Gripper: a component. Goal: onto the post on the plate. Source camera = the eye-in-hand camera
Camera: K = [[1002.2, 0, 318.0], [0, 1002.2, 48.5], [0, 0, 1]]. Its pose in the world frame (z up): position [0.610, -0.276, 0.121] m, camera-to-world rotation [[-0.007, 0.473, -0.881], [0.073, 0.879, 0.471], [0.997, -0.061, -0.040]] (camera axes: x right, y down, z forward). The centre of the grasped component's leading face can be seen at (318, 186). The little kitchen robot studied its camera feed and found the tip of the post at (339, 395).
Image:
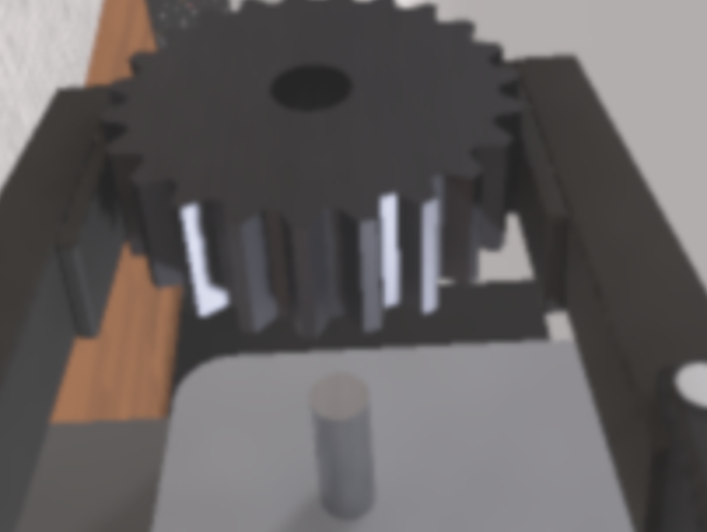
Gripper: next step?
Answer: Tilt the component's back end 3.8 degrees to the far side, pivoting on its leading end. Move the component 3.3 mm to the far side. Then guide it straight on.

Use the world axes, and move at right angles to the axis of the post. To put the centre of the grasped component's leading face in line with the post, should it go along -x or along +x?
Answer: -x

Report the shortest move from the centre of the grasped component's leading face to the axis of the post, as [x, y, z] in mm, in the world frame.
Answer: [-3.3, 0.0, 0.2]

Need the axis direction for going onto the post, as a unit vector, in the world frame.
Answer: [0.00, 1.00, 0.00]

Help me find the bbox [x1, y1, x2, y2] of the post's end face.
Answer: [309, 373, 369, 419]

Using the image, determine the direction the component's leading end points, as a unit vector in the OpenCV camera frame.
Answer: [0.06, 0.85, 0.53]

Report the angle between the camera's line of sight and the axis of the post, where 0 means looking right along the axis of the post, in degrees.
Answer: 42.8 degrees

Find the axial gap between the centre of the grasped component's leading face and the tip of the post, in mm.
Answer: 42.7 mm

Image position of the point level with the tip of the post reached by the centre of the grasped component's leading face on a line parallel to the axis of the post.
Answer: (338, 412)

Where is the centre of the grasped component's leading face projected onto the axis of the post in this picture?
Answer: (319, 172)
